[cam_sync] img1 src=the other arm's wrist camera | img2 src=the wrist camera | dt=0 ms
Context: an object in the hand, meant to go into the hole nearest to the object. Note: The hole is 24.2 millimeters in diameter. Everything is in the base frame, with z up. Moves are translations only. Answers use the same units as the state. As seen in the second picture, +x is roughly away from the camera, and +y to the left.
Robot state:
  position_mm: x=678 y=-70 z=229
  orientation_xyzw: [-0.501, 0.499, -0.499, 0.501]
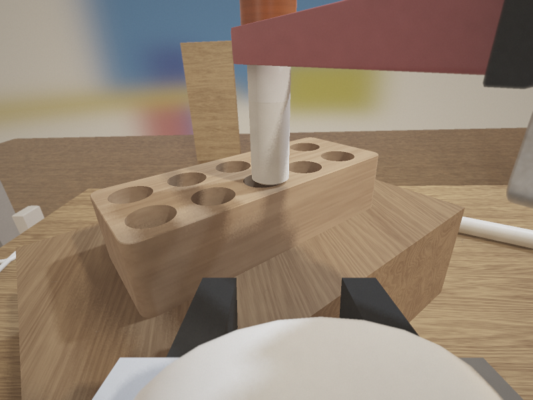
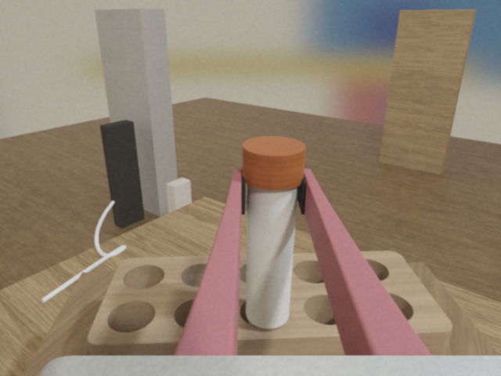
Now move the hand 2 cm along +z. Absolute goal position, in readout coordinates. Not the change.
x=678 y=-70 z=249
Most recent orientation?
[-0.501, 0.499, -0.499, 0.501]
